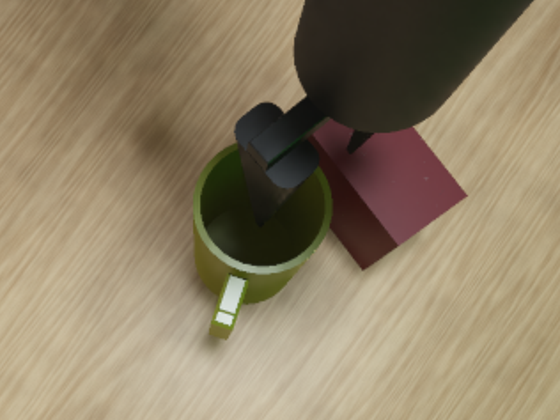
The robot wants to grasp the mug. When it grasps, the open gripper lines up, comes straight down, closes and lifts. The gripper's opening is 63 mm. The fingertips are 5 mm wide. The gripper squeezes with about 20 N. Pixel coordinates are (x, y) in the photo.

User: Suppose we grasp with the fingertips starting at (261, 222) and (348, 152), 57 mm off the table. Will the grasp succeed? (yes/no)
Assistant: yes
